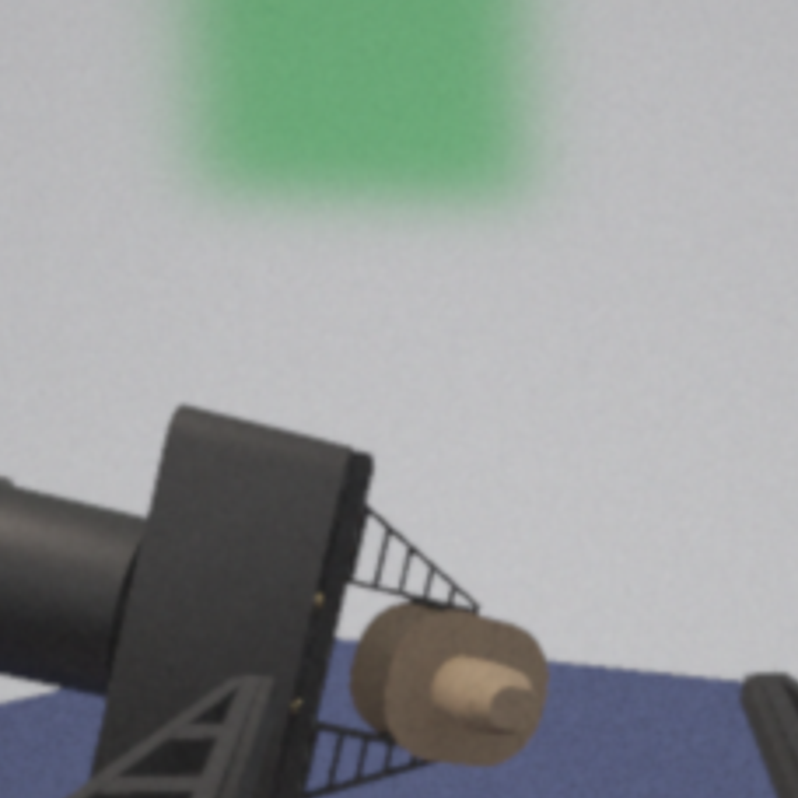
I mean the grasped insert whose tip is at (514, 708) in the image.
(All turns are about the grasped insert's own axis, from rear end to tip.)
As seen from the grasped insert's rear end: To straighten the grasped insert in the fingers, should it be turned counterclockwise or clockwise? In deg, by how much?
0.0°
